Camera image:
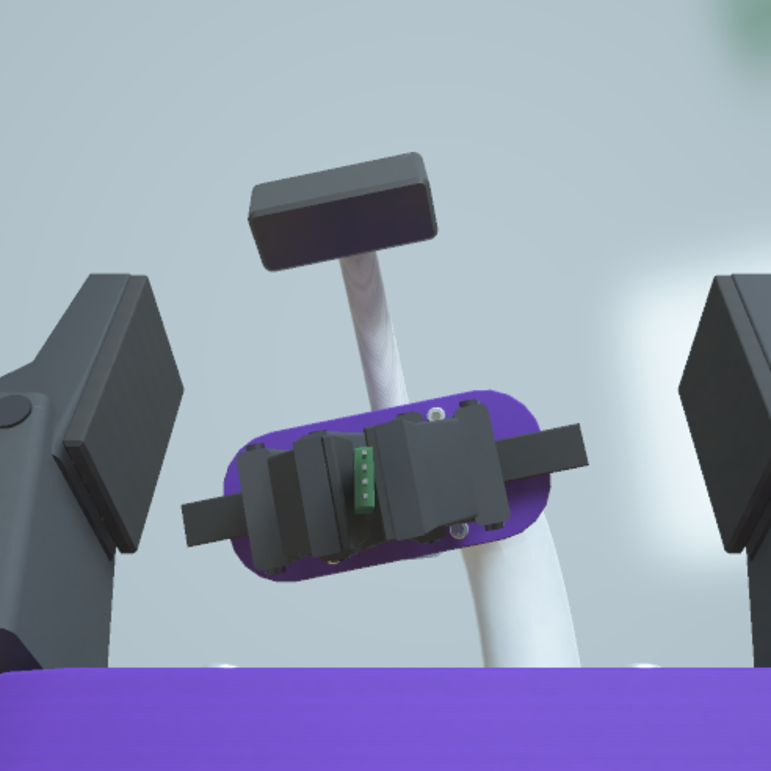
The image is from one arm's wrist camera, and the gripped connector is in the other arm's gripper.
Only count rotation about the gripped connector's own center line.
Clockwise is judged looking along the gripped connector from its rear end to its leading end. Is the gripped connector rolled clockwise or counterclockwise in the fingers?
counterclockwise
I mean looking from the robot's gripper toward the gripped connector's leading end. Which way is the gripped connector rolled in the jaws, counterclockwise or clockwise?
counterclockwise
